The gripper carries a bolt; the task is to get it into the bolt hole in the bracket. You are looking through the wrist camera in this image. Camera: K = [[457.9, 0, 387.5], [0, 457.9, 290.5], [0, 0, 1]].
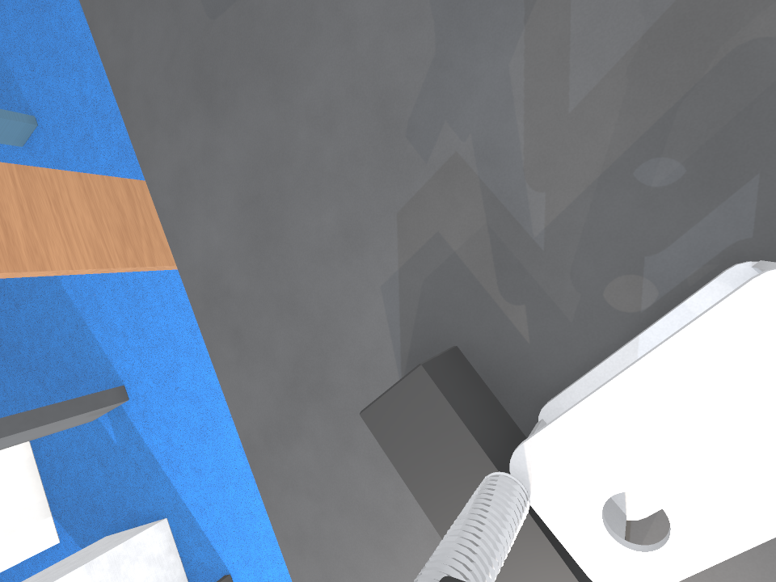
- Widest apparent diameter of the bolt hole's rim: 73 px
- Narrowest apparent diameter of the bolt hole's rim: 54 px
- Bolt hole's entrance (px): [635, 521]

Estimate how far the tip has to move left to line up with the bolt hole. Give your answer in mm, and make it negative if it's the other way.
-34.6

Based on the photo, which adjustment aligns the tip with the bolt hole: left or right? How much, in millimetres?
Right, 34.6 mm
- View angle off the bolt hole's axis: 29°

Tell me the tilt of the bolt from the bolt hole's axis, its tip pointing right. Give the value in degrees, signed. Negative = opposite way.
1

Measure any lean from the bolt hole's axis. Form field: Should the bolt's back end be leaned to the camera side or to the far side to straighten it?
The back end should be leaned 5° to the camera side.

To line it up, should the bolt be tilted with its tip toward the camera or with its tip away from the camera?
Tilt it 5° with its tip away from the camera.
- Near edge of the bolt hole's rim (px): [644, 495]
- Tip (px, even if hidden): [505, 494]

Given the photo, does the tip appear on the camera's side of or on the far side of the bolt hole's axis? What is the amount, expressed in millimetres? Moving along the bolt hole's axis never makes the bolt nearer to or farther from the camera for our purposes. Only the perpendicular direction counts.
Far side, 9.4 mm
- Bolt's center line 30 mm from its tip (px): [470, 556]
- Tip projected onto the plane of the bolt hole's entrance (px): [506, 493]
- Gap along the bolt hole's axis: 0.8 mm
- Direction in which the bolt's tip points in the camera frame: [0.53, -0.17, 0.83]
